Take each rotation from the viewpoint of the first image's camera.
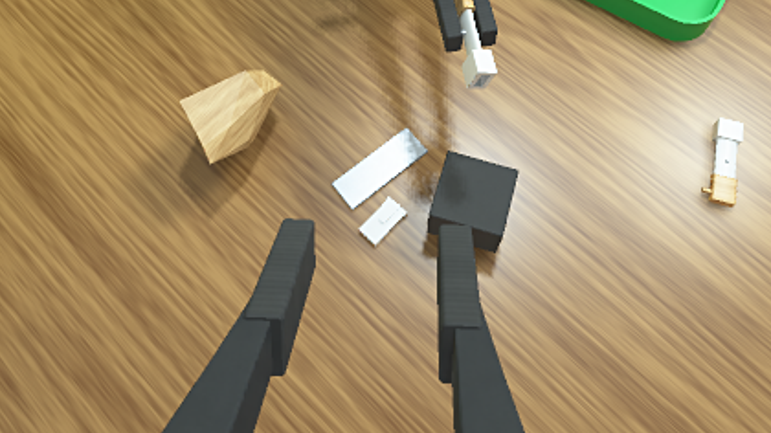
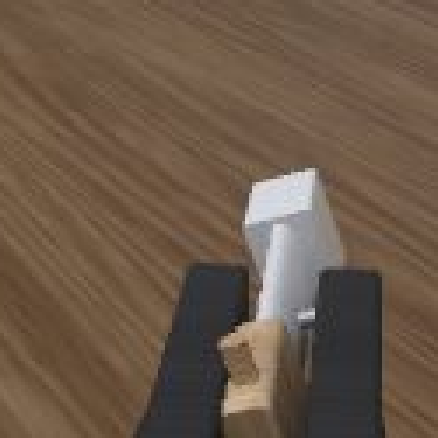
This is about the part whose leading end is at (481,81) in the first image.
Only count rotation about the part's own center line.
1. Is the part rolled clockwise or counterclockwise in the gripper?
clockwise
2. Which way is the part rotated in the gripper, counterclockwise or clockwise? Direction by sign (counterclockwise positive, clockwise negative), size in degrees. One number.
-18.7
